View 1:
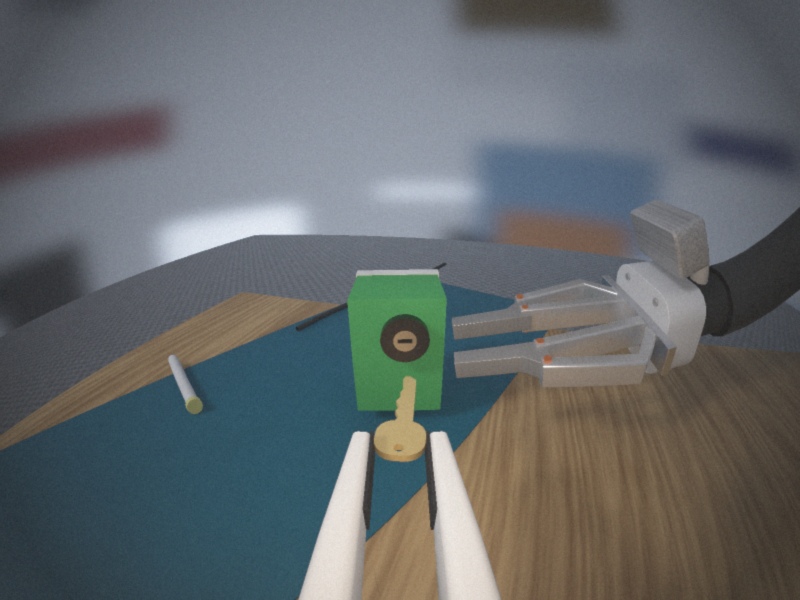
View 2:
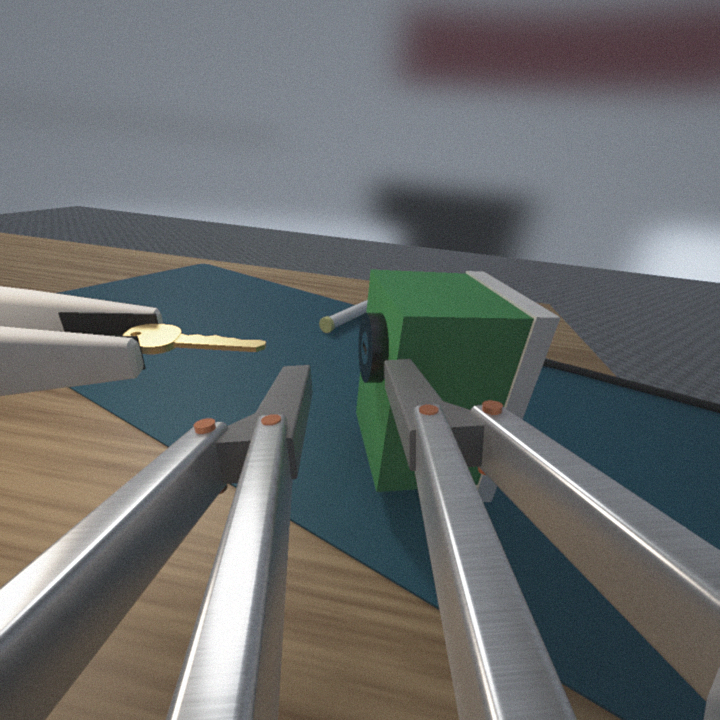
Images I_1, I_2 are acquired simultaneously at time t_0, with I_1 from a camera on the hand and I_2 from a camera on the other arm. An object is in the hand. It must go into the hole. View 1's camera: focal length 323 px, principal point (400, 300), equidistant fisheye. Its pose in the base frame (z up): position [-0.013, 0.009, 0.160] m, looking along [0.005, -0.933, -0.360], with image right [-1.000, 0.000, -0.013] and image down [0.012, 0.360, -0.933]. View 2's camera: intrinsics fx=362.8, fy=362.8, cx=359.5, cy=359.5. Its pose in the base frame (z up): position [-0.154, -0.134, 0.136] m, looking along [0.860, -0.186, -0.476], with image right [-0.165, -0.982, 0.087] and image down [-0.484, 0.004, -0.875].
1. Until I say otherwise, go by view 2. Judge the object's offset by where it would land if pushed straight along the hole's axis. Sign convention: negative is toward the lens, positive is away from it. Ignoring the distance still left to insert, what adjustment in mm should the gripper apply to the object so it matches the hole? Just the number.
2
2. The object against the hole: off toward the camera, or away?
toward the camera
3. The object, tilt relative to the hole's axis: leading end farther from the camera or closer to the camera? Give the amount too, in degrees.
Closer, 4 degrees
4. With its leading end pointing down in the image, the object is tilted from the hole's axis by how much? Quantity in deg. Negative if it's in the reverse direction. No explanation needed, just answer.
3
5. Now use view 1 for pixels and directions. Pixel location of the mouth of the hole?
(405, 341)
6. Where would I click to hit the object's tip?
(408, 378)
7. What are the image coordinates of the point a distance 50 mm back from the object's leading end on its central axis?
(398, 451)
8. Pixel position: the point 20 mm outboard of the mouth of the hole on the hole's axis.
(405, 358)
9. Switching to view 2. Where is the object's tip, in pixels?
(265, 345)
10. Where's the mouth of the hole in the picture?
(364, 347)
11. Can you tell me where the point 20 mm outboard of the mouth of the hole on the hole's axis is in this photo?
(318, 347)
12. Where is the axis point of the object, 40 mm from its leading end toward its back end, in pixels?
(162, 339)
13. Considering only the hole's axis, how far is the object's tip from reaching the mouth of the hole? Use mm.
42 mm
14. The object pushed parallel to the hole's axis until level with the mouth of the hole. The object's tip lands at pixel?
(365, 345)
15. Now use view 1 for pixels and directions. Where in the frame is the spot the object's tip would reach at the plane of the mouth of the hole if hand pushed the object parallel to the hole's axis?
(406, 339)
